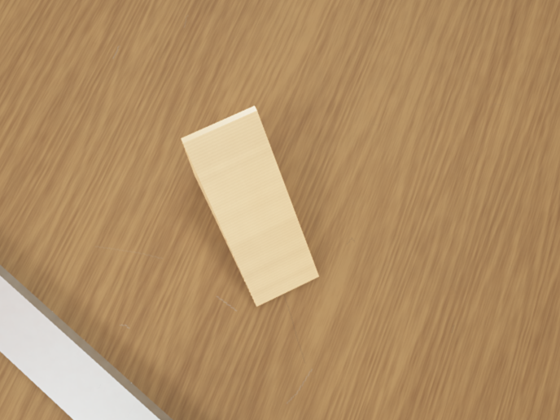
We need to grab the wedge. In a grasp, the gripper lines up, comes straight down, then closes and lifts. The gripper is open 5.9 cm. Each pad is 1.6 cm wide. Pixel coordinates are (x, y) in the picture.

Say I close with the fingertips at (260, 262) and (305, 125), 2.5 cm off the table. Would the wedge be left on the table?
Yes
